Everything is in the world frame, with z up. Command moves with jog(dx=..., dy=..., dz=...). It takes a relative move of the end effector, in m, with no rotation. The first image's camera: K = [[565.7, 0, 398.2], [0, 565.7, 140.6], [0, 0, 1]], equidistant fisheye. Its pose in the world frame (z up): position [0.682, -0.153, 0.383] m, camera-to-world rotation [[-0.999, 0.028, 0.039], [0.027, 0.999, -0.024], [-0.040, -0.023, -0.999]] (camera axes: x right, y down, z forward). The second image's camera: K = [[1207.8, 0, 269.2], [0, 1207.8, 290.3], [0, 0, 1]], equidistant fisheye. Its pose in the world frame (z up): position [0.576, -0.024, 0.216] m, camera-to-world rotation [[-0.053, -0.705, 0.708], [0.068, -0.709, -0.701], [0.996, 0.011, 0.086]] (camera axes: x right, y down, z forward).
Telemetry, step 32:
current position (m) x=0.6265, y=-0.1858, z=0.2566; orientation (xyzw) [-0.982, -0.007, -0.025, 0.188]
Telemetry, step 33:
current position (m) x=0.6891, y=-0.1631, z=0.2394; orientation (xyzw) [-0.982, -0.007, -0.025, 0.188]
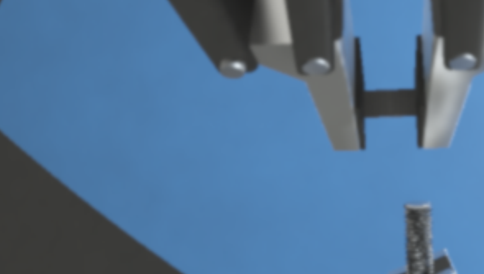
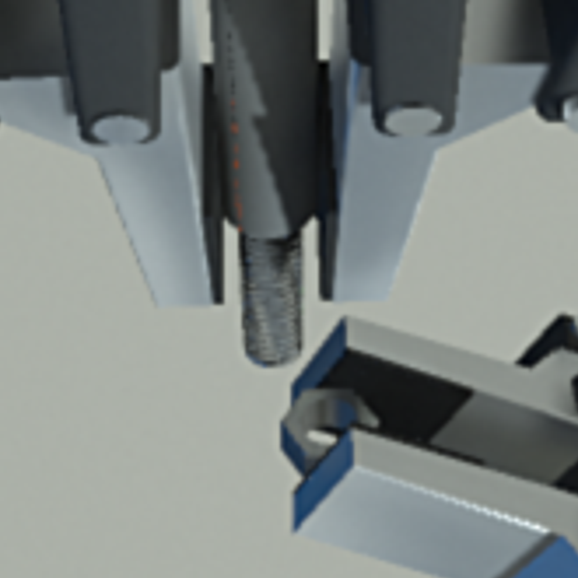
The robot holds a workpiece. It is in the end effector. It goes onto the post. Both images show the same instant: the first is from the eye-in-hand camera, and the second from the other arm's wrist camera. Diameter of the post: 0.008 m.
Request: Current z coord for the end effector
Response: 0.2394 m
